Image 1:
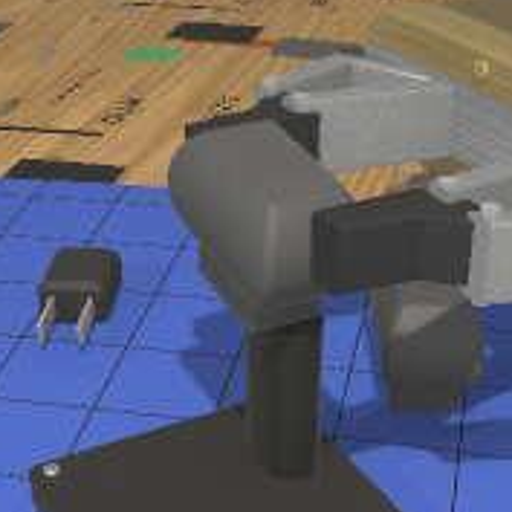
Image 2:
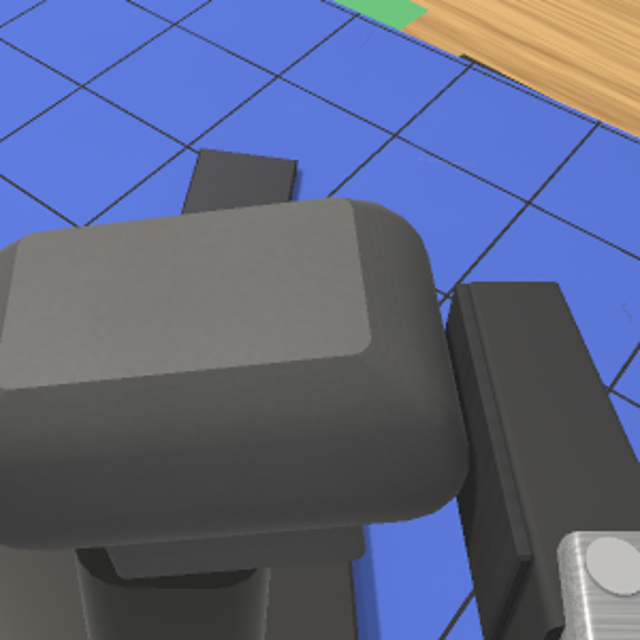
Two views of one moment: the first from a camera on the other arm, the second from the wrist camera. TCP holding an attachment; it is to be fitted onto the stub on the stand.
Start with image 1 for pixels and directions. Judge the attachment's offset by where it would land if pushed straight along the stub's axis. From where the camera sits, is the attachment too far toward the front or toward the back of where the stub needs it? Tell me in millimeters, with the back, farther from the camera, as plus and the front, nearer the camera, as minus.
+5.1 mm
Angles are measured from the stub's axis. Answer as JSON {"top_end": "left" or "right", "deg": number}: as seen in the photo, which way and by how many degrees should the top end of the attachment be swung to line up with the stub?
{"top_end": "left", "deg": 5}
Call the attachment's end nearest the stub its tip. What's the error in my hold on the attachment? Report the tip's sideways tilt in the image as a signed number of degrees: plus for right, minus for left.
-5°
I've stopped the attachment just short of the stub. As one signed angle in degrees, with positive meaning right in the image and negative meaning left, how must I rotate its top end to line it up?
-5°
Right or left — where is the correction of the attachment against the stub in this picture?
Right
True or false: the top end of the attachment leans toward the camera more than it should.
True
